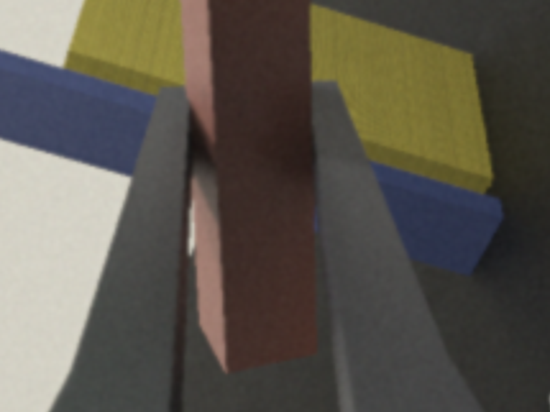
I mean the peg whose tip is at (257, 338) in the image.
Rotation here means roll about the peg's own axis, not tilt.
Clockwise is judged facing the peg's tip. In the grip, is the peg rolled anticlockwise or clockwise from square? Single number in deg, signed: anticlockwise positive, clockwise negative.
-17
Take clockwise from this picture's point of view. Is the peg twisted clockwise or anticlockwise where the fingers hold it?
anticlockwise
